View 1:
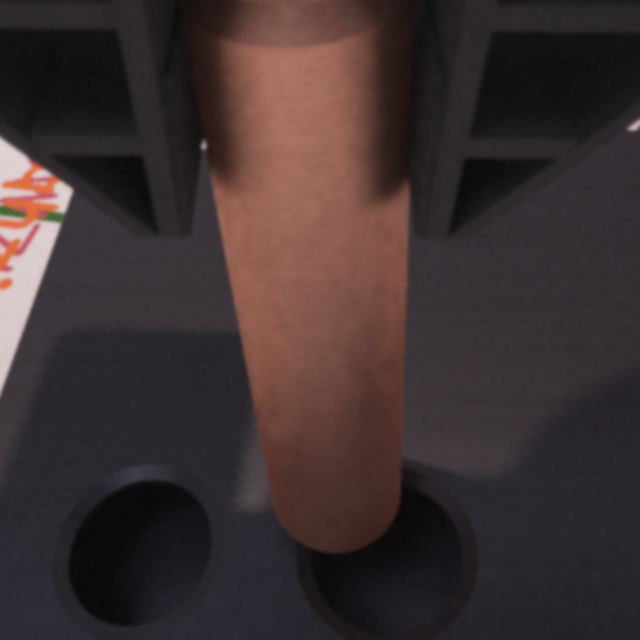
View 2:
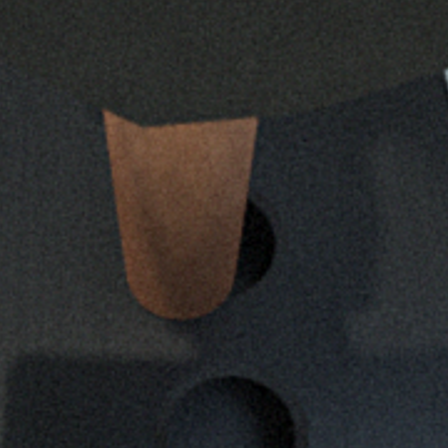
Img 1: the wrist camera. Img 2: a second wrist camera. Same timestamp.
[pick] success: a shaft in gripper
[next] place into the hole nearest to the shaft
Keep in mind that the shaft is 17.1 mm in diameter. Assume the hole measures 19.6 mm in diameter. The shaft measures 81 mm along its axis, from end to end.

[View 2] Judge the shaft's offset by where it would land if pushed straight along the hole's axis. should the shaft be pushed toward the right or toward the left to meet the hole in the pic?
toward the right
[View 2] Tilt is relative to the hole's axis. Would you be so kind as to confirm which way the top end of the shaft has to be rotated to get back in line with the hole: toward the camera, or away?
Toward
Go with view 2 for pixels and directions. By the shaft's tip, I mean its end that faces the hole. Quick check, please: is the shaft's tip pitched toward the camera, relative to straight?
Yes
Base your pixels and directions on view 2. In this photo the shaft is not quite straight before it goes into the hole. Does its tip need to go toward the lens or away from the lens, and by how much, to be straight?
Away from the lens, 3°
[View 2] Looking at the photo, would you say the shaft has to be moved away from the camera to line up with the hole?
Yes
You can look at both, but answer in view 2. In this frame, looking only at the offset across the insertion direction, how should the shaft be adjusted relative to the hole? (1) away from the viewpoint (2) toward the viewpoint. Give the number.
1
